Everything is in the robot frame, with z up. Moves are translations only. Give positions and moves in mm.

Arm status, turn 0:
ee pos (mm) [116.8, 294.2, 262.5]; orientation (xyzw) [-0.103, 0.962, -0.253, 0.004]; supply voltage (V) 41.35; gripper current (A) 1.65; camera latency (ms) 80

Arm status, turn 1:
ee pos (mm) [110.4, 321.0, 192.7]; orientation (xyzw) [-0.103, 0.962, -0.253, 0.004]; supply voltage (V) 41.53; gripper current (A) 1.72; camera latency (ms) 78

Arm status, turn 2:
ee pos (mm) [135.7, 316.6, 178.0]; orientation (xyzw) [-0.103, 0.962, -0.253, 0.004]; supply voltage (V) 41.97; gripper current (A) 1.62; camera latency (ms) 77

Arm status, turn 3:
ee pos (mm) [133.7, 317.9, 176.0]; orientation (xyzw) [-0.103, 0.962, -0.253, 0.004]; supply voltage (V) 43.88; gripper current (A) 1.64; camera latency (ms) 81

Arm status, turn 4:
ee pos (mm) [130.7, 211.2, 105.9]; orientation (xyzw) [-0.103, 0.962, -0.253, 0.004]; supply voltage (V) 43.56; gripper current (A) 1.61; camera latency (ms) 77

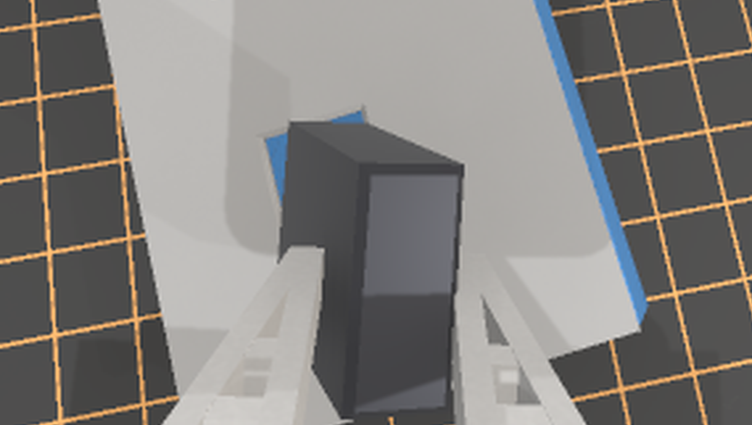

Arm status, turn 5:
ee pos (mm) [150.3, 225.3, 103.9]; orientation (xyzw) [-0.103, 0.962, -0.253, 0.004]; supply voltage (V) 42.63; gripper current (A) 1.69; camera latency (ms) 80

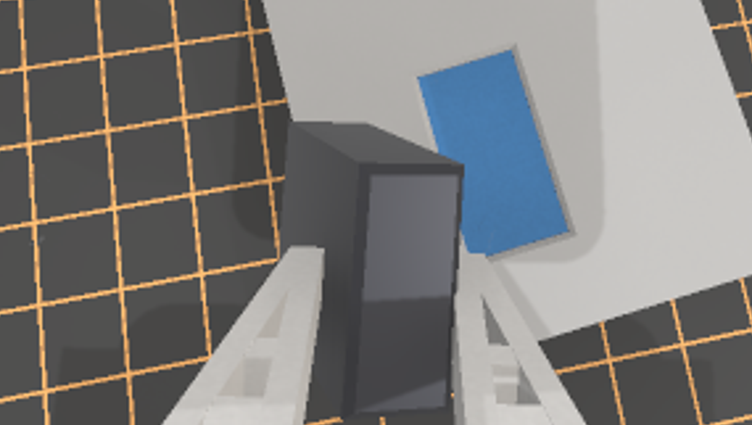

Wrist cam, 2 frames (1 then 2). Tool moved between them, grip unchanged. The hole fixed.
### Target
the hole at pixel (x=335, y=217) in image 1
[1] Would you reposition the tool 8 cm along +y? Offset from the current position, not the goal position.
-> [0.0, 80.0, 0.0]
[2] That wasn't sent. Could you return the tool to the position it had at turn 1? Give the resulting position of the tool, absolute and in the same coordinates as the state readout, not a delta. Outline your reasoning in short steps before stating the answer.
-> Now at [150.3, 225.3, 103.9]
Move by [-39.9, 95.7, 88.8]
x: 150.3 - 39.9 = 110.4
y: 225.3 + 95.7 = 321.0
z: 103.9 + 88.8 = 192.7
=> [110.4, 321.0, 192.7]
